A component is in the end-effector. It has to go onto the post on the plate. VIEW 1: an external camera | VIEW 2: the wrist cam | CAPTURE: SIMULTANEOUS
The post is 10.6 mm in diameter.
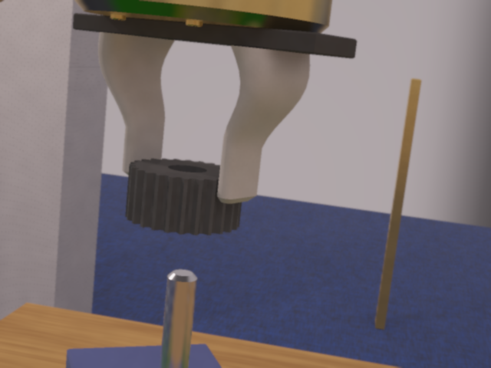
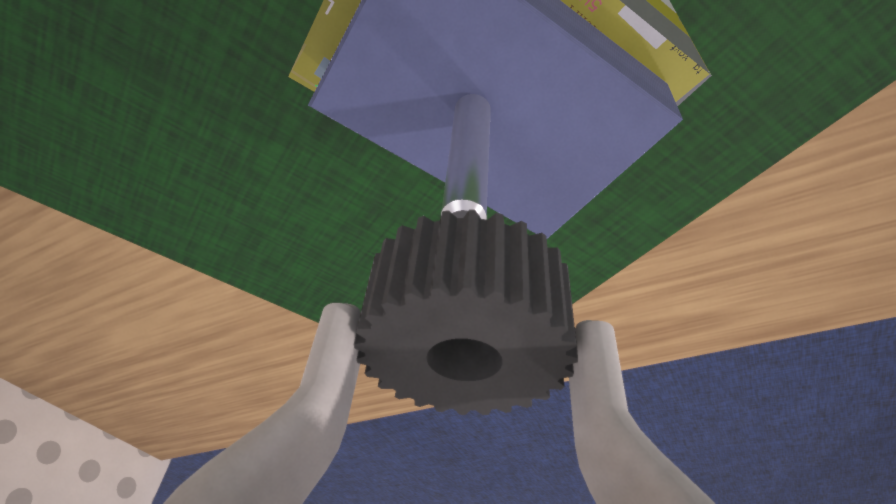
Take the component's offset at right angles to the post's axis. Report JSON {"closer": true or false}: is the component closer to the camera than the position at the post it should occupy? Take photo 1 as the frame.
{"closer": false}

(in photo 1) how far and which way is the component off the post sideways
1.8 mm left
